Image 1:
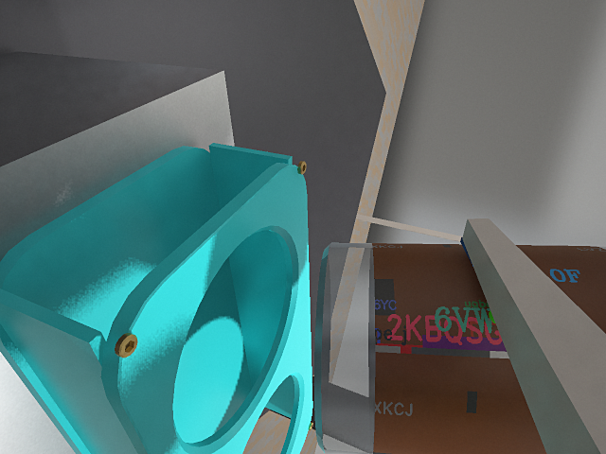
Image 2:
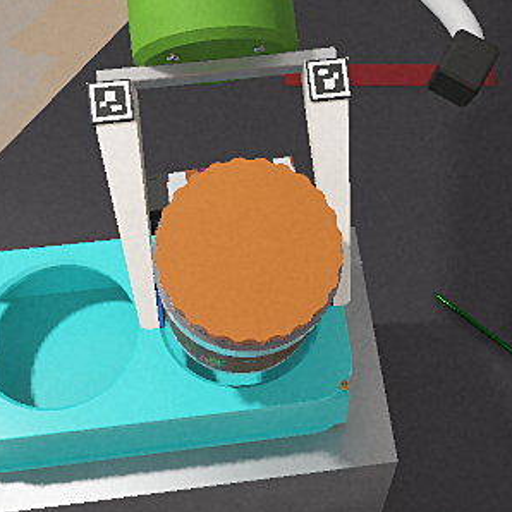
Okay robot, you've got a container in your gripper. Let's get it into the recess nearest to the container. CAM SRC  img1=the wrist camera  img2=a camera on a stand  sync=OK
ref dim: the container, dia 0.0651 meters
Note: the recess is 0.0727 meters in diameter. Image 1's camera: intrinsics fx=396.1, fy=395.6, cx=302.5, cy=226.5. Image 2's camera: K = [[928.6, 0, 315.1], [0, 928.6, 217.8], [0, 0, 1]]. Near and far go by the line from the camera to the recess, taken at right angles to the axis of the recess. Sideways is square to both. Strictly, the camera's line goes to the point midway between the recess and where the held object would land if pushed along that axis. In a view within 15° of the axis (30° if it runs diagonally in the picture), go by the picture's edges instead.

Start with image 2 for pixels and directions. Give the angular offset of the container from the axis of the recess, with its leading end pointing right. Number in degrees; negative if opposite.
-2

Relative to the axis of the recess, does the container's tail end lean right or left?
Right

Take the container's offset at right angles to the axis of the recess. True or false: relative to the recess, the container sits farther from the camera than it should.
False

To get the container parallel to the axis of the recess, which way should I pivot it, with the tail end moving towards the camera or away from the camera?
Away

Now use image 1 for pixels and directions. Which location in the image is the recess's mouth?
(251, 335)

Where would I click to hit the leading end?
(324, 340)

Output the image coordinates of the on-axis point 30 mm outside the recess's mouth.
(333, 365)

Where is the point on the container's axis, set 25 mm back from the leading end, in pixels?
(401, 344)

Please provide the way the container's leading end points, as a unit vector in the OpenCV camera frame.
[-0.99, -0.01, 0.14]

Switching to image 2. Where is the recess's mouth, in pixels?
(240, 310)

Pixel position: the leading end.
(240, 301)

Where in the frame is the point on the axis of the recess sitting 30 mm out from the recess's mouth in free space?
(237, 281)

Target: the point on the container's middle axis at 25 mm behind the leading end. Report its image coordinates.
(242, 292)

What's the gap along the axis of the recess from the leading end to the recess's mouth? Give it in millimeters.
23.8 mm

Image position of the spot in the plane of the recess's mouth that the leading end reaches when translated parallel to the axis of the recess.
(243, 324)

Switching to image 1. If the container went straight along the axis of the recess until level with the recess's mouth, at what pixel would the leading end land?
(261, 319)

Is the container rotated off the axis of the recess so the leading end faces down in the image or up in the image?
Down

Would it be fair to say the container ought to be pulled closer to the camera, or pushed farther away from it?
pulled

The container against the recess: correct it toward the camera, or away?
toward the camera

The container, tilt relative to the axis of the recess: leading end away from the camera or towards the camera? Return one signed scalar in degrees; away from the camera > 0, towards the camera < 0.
-8

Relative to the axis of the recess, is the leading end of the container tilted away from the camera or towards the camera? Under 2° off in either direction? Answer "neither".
Towards
